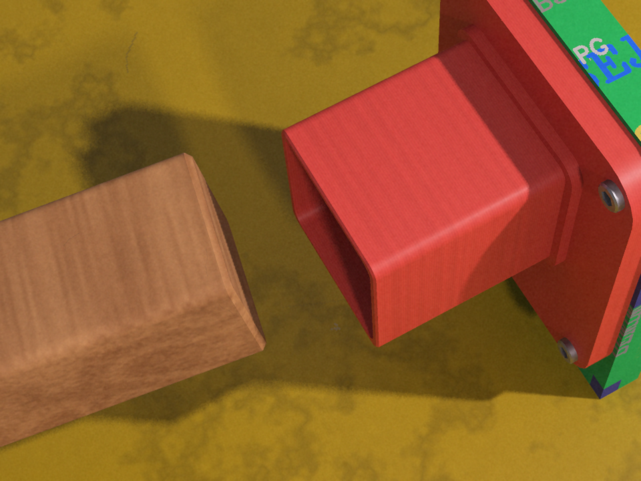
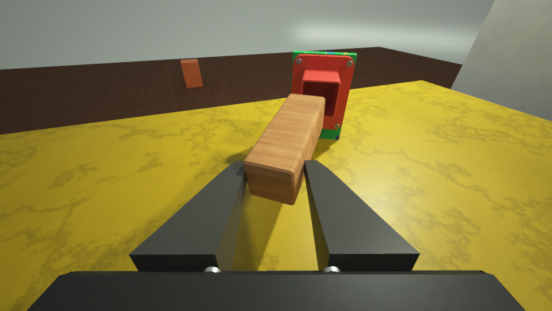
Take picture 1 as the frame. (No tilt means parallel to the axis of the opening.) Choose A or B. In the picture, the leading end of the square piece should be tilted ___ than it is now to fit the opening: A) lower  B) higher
B
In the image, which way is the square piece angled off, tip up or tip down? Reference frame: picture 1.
Tip down
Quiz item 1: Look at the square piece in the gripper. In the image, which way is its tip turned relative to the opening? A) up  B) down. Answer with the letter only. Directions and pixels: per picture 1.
B
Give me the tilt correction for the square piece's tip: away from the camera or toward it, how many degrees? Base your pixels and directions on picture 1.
Away from the camera, 11°
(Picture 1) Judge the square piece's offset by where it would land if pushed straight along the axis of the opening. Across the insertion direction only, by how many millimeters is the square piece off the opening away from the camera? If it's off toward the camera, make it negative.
+8.5 mm
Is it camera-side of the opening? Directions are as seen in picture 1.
No.
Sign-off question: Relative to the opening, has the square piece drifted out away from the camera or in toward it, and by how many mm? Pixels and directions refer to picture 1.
Out away from the camera, 8.5 mm
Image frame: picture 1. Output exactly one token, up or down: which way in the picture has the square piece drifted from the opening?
up
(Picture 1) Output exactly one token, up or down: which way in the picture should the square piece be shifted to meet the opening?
down
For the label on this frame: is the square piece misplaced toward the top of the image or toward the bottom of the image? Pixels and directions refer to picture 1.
Top
